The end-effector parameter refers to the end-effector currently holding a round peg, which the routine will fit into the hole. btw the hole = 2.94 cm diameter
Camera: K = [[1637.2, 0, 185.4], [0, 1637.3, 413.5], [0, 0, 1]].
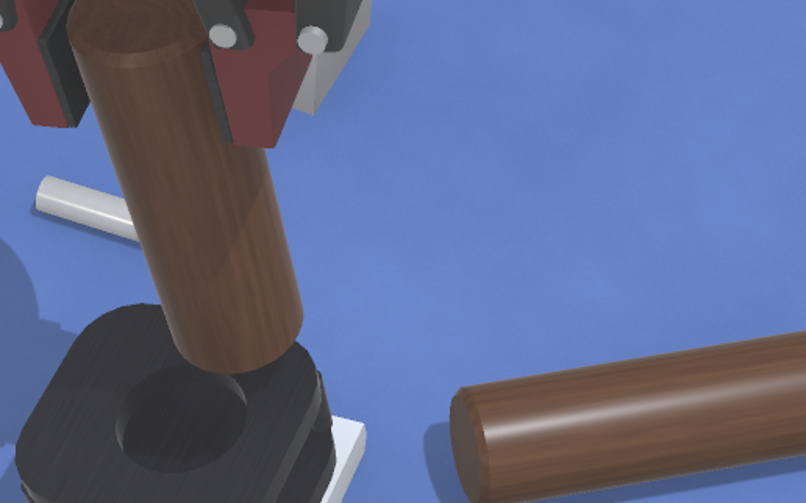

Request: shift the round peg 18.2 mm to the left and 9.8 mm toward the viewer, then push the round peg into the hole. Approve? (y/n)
Yes. It's already straight, so go ahead.
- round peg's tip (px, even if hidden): [239, 325]
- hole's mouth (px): [181, 417]
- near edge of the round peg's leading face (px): [254, 368]
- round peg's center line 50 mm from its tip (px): [191, 162]
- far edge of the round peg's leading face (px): [224, 284]
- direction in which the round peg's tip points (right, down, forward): [0.21, 0.58, 0.79]
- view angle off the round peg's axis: 41 degrees
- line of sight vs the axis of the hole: 38 degrees
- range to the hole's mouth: 35.7 cm
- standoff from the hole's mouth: 11.7 mm
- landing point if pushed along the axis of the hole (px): [248, 358]
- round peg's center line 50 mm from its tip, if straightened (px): [191, 162]
